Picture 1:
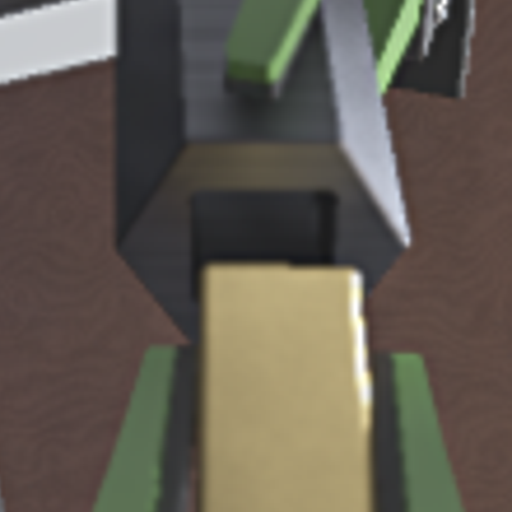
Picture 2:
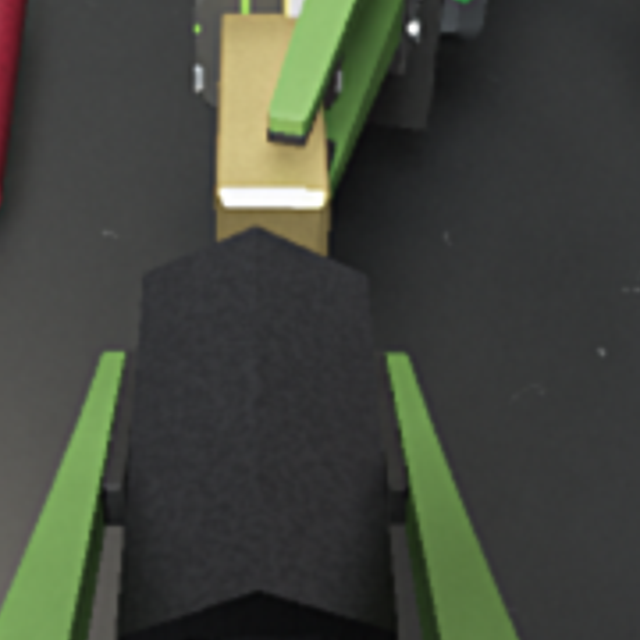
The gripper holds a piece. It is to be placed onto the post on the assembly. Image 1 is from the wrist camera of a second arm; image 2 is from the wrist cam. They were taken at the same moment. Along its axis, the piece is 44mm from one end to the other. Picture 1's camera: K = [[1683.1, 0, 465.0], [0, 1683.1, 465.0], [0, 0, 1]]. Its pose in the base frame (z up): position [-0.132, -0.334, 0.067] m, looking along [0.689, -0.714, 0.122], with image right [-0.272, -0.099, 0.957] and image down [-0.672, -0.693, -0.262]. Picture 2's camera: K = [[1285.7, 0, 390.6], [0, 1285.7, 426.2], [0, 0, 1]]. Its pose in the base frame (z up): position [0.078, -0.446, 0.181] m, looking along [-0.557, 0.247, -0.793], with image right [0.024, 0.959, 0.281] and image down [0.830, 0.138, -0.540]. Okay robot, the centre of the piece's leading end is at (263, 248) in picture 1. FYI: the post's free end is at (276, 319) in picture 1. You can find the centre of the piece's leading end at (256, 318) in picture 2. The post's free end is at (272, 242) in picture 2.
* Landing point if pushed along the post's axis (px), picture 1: (266, 336)
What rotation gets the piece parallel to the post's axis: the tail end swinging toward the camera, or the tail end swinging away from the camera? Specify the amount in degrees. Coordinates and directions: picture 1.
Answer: 0 degrees
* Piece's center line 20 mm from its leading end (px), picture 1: (251, 122)
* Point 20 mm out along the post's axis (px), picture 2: (274, 362)
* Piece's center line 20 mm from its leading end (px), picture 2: (257, 461)
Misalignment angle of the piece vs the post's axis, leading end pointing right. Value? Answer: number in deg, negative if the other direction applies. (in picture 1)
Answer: 3
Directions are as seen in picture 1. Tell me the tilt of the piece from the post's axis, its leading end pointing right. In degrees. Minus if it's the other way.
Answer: 3
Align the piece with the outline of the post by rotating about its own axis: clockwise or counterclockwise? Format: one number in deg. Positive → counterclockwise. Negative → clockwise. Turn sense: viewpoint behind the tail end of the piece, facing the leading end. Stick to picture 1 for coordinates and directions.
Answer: 0
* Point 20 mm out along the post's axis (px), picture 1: (272, 180)
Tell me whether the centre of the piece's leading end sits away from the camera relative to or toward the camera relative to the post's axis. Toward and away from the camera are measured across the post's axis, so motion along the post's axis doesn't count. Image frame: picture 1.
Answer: Away
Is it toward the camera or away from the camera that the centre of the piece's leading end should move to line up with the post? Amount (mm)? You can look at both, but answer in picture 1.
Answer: Toward, 1.8 mm
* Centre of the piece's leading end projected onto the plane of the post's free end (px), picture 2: (256, 248)
